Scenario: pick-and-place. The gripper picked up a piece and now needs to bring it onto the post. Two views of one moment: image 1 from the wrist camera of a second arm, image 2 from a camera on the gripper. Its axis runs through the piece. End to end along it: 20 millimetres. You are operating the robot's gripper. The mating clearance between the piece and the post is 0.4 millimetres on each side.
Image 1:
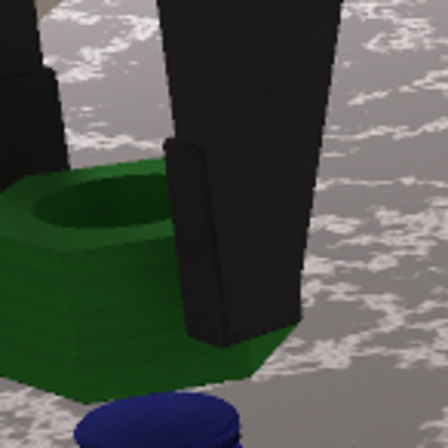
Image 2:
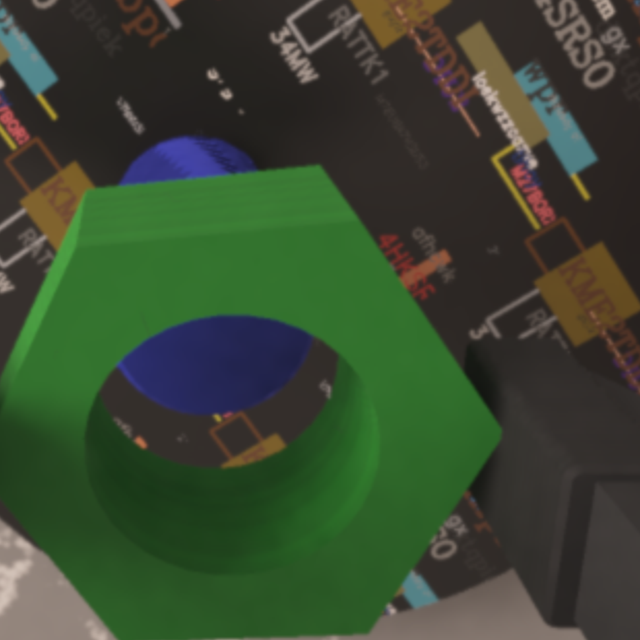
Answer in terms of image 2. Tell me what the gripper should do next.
It's lined up and straight, so push it straight on.
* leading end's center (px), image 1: (144, 346)
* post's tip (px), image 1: (155, 419)
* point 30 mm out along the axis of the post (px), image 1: (127, 207)
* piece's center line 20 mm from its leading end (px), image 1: (125, 203)
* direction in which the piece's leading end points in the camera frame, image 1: [0.07, 0.87, 0.48]
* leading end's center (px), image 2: (214, 360)
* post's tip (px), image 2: (210, 324)
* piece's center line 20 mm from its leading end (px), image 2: (229, 448)
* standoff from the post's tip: 10.6 mm
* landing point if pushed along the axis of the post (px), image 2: (207, 324)
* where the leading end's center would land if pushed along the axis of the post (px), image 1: (154, 419)
